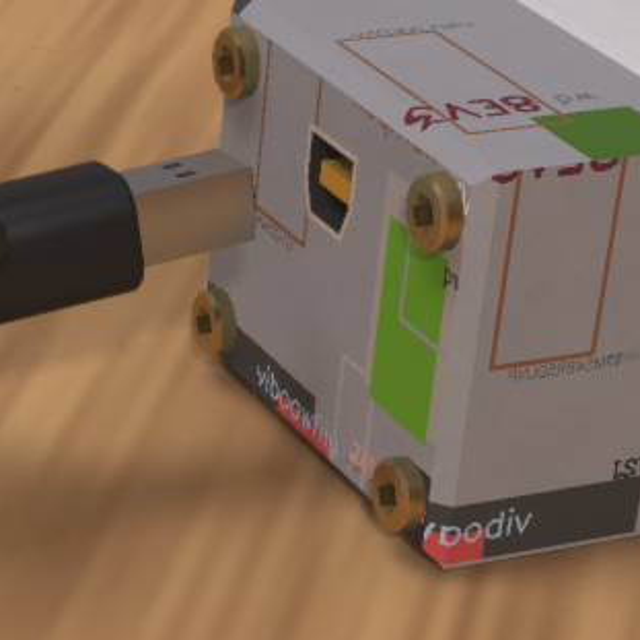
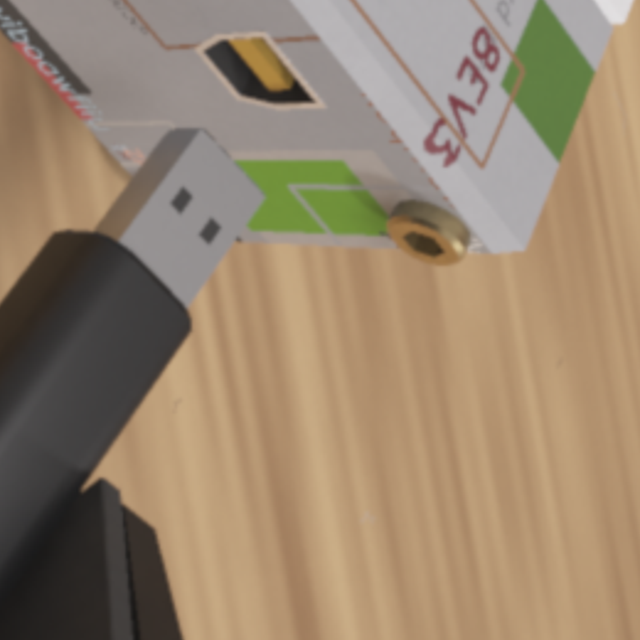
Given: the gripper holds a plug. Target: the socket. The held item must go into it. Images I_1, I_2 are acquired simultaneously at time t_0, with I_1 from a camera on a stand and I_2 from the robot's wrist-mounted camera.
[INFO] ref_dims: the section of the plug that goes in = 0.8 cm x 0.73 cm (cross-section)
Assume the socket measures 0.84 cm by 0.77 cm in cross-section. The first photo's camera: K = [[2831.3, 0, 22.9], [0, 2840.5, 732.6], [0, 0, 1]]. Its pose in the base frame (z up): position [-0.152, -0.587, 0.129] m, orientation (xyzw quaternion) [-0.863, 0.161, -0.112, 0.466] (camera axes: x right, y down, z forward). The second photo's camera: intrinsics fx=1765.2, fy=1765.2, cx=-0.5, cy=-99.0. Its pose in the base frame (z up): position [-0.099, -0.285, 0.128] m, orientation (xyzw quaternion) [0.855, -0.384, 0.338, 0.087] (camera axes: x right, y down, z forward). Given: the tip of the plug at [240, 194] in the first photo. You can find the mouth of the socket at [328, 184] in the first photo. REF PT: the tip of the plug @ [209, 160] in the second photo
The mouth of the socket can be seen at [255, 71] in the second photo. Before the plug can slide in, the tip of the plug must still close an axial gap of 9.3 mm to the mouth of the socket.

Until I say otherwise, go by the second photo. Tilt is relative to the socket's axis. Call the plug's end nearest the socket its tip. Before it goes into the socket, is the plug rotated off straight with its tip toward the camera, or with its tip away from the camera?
It's rotated with its tip toward the camera.
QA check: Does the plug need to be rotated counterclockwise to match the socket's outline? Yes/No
No
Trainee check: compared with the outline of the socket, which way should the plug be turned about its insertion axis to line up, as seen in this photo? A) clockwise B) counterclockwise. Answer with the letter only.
A
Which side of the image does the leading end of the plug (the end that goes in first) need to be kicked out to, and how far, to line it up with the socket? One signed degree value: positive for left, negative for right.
8°
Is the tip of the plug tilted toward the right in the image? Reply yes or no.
yes
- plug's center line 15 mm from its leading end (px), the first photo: [89, 231]
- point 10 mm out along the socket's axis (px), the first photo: [233, 196]
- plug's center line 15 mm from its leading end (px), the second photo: [102, 306]
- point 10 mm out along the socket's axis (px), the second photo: [205, 167]
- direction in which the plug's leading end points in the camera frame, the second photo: [0.59, -0.69, 0.42]
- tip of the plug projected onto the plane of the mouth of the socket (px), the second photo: [255, 71]
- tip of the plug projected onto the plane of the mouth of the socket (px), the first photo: [329, 184]
